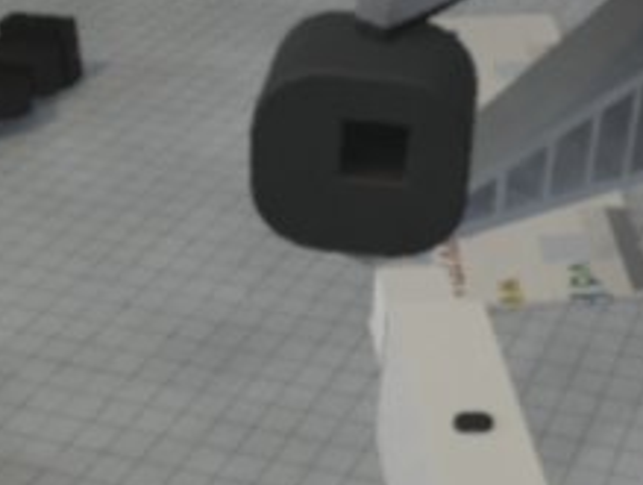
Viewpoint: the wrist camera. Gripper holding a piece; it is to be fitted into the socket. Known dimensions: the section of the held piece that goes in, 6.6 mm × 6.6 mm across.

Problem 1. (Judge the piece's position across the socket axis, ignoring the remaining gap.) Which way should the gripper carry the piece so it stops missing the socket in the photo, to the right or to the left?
It should carry it to the left.
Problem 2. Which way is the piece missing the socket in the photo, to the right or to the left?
It's missing it to the right.
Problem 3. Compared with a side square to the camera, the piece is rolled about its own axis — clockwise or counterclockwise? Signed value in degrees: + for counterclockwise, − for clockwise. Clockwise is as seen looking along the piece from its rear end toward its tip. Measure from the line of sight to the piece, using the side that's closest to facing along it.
-17
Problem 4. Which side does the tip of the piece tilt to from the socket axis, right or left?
Left
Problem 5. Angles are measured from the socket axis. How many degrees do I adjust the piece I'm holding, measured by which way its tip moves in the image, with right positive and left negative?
14°
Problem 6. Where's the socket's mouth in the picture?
[374, 152]
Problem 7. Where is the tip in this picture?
[406, 288]
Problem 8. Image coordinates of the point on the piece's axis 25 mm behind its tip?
[453, 461]
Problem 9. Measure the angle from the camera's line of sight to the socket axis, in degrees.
30°
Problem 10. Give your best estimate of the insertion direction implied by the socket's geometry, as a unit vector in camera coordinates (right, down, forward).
[-0.02, -0.49, 0.87]
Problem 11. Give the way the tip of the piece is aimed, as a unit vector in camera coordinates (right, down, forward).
[-0.26, -0.49, 0.83]
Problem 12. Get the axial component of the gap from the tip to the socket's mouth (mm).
26 mm
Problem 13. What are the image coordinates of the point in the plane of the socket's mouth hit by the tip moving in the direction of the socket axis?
[427, 155]
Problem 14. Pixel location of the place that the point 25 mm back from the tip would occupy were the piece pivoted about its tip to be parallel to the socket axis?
[378, 465]
